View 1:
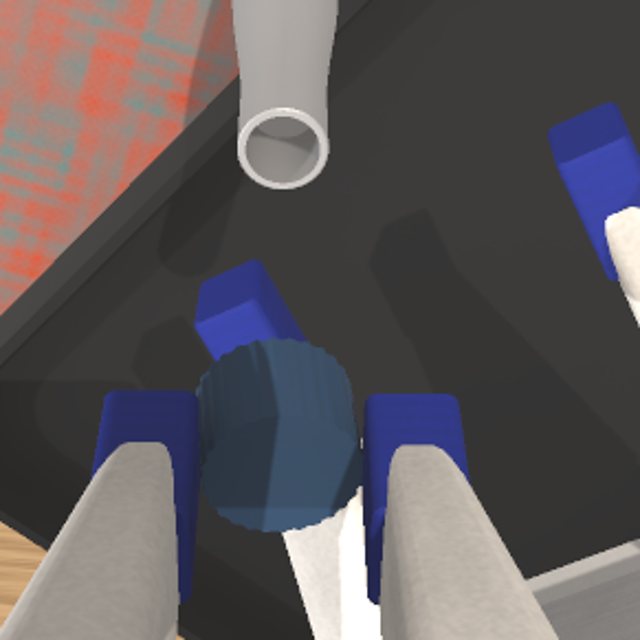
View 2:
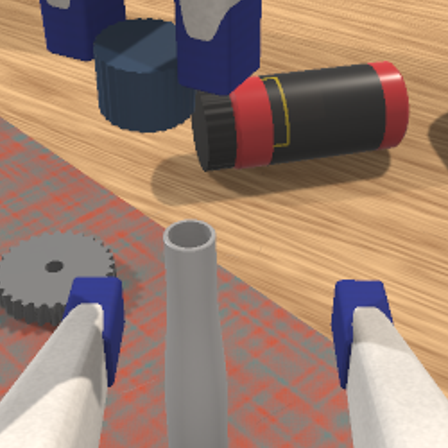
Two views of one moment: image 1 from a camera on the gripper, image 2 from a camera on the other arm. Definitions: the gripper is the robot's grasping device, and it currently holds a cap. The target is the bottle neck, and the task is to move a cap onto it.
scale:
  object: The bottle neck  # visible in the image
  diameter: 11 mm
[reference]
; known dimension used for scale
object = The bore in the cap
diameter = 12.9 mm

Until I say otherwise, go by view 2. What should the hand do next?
Swing the cap's tail end 7° to the far side, pivoting on its leading end. Shift the cap 6.5 mm right and 8.7 mm to the far side. Then guide it straight on.
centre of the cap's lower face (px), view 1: [273, 398]
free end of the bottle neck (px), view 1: [282, 150]
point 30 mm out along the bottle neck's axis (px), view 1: [280, 284]
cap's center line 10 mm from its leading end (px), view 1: [281, 464]
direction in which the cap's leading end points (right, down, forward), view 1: [-0.09, -0.64, 0.76]
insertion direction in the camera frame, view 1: [0.00, -0.57, 0.82]
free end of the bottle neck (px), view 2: [189, 234]
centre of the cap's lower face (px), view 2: [147, 103]
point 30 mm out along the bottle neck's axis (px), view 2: [184, 105]
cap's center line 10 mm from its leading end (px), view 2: [145, 52]
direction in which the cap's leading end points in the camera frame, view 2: [-0.04, 0.70, 0.72]
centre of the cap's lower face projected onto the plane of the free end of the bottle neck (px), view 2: [159, 262]
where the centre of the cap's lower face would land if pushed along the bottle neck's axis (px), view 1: [276, 227]
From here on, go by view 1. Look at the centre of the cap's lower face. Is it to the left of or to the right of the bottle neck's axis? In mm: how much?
left, 0.6 mm
